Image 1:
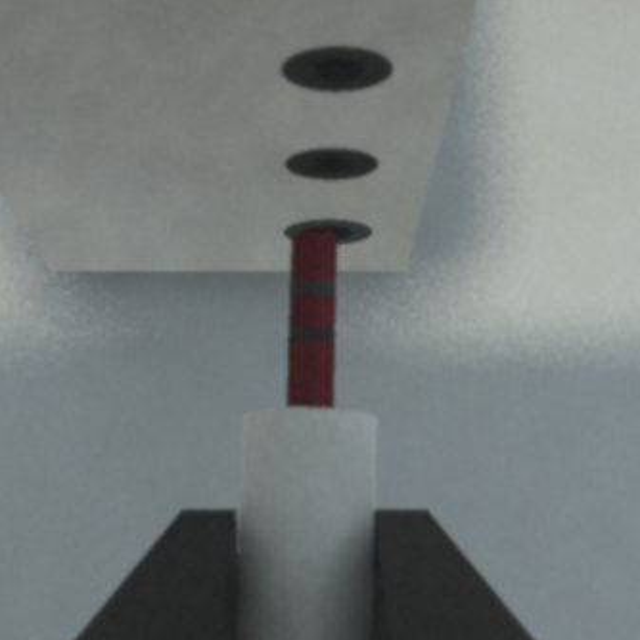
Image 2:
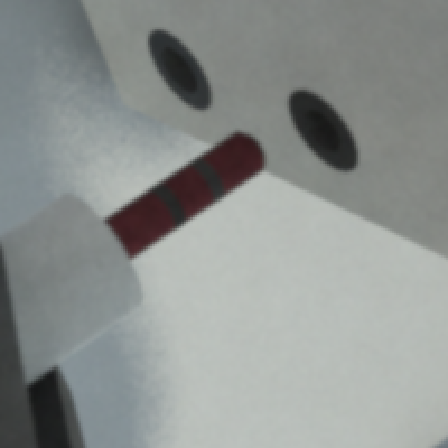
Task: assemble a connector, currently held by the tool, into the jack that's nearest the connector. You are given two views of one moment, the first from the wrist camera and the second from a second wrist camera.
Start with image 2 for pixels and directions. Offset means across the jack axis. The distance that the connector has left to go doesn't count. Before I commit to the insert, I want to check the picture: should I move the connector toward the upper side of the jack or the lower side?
Move it toward the lower side in the picture.

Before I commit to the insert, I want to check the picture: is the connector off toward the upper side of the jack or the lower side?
It's off toward the upper side in the picture.

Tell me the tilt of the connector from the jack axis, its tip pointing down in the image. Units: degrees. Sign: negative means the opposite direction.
2
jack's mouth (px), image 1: x=331, y=164
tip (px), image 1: x=314, y=232
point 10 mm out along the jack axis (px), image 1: x=332, y=291
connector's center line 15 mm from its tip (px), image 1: x=309, y=431
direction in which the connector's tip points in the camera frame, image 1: [0.03, -0.95, 0.30]
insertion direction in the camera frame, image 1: [0.00, -0.95, 0.32]
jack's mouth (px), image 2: x=323, y=130
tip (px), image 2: x=254, y=147
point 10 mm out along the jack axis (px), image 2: x=218, y=206
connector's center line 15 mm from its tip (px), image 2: x=88, y=258
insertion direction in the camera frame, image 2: [0.80, -0.55, 0.23]
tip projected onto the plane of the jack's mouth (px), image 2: x=305, y=110
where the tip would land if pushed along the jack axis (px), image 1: x=314, y=170
